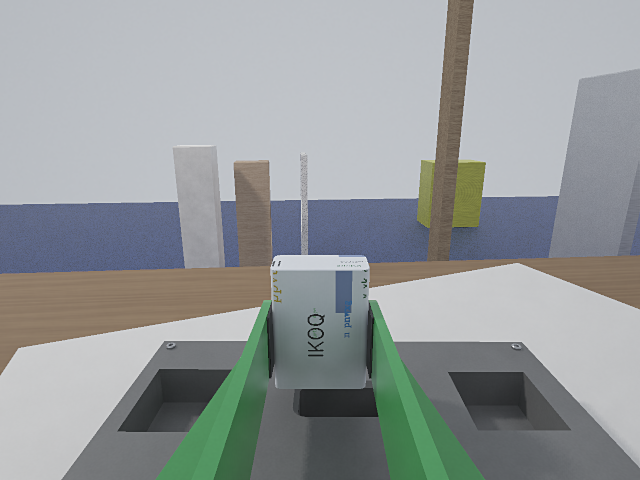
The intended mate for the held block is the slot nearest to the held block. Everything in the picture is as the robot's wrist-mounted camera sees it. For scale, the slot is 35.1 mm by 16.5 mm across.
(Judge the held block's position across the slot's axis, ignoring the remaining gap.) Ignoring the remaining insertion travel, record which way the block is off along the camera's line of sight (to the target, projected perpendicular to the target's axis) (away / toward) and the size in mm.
Away, 2 mm

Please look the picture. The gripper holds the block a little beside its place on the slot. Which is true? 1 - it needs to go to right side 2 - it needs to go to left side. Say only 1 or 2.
1

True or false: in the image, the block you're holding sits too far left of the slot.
True
